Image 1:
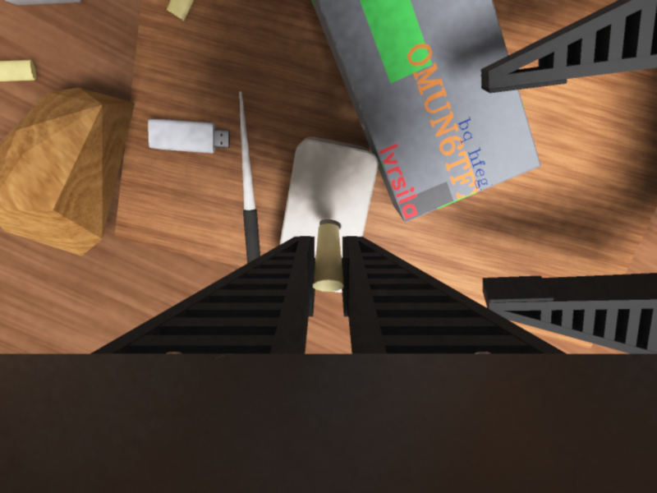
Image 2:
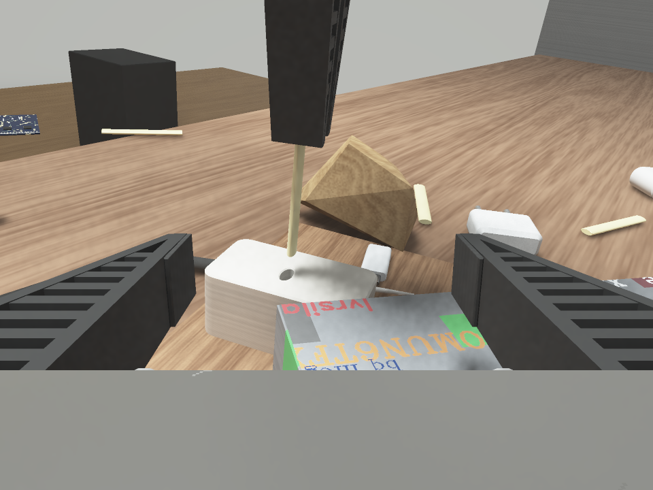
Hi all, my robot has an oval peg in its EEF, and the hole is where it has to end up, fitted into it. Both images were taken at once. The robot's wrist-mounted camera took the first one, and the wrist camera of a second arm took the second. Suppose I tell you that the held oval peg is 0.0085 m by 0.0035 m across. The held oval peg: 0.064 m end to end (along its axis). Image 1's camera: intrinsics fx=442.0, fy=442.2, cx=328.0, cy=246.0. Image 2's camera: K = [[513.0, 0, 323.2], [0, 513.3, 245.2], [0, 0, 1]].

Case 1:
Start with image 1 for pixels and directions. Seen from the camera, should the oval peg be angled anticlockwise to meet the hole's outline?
No
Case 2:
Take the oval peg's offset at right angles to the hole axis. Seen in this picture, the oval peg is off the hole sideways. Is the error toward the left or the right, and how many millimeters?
Toward the left, 0.8 mm
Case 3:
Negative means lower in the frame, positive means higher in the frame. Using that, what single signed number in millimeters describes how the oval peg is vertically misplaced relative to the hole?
+1.1 mm
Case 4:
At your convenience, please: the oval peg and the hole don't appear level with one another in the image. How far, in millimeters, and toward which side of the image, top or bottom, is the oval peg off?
Toward the top, 1.1 mm
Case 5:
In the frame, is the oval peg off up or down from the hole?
up
